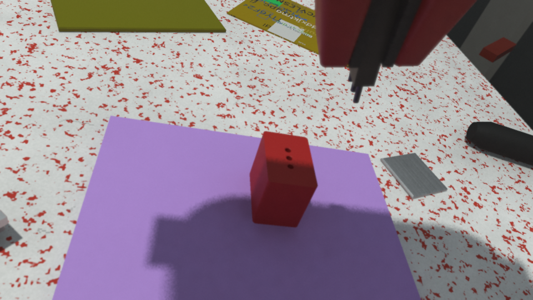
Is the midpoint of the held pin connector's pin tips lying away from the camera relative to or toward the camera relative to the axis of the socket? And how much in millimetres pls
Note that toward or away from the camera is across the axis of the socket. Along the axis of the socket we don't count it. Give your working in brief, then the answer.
Lower end at [353, 90], socket at [289, 157]
Gap along the axis ≈ 32.7 mm
Pushed straight in, it lands at [308, 183]
Its miss has a component of 15.1 px toward the camera
Scale that way ≈ 2.26 px/mm
Offset = 15.1 / 2.26 = 6.7 mm
Answer: 6.7 mm toward

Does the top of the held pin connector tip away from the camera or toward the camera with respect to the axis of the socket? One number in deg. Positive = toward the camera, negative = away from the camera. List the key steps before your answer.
Lower end at [353, 90]
10 mm back along its center line: [361, 57]
If it were straight, that would be at [371, 53]
The difference has a component of 4.9 px toward the camera
At about 1.94 px/mm, that's 4.9 / 1.94 = 2.5 mm
Its top leans asin(2.5 / 10) = 14° that way, so its lower end points away from the camera
Answer: 14

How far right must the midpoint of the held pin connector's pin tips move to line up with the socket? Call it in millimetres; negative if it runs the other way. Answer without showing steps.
-8.1

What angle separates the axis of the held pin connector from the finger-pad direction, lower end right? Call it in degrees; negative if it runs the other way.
0

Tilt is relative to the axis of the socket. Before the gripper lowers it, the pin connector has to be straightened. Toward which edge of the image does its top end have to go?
Right

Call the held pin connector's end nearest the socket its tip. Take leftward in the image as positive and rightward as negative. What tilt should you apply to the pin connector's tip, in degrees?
9°
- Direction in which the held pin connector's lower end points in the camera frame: [-0.02, 0.60, 0.80]
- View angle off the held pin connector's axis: 47°
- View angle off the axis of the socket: 50°
